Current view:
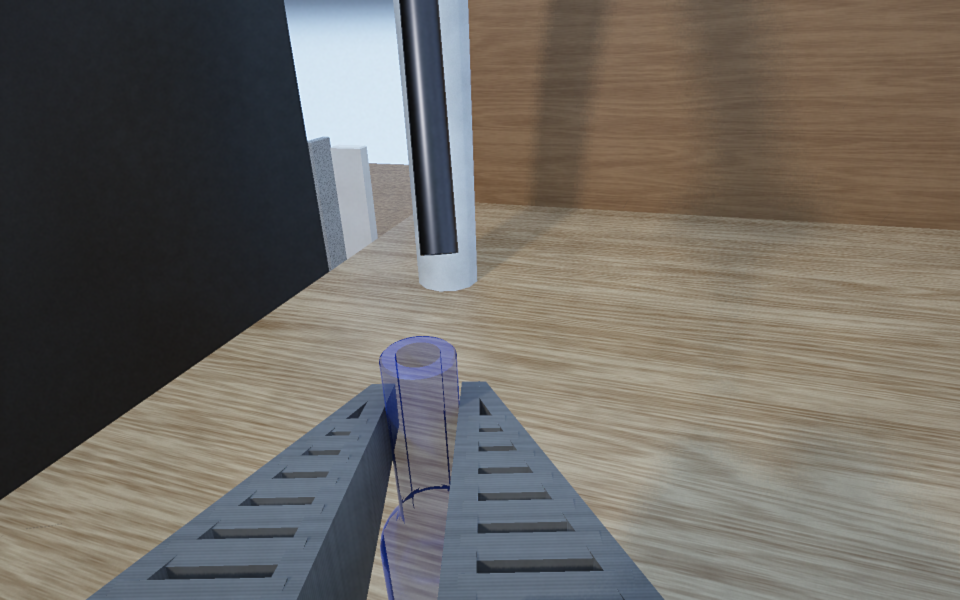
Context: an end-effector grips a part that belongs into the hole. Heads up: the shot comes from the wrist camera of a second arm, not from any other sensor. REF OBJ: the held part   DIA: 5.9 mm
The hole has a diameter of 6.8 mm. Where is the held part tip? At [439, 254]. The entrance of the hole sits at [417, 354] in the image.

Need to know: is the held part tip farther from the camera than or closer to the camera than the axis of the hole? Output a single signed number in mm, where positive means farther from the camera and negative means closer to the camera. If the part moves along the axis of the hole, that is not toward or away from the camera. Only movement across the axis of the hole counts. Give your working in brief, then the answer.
Leading end at [439, 254], hole at [417, 354]
Gap along the axis ≈ 12.0 mm
Pushed straight in, it lands at [444, 322]
Its miss has a component of 29.4 px farther from the camera
Scale that way ≈ 3.31 px/mm
Offset = 29.4 / 3.31 = 8.9 mm
So: 8.9

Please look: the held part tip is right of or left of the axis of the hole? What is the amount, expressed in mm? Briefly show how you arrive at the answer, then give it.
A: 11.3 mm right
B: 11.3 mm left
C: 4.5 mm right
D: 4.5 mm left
Leading end at [439, 254], hole at [417, 354]
Gap along the axis ≈ 12.0 mm
Pushed straight in, it lands at [444, 322]
Its miss has a component of 28.9 px right
Scale that way ≈ 6.48 px/mm
Offset = 28.9 / 6.48 = 4.5 mm
So: C

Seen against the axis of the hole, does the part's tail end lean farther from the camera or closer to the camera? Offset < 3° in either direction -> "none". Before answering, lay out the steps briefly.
If it were straight, the part would be seen about 68° from end-on
It's seen about 92° from end-on
Its tail end leans 92 - 68 = 24° farther from the camera, so its leading end points closer to the camera
So: Farther
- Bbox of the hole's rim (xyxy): [394, 342, 440, 367]
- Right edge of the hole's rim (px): [440, 352]
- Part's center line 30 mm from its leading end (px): [423, 54]
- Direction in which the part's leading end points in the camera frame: [0.08, 1.00, 0.05]
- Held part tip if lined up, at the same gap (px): [410, 280]
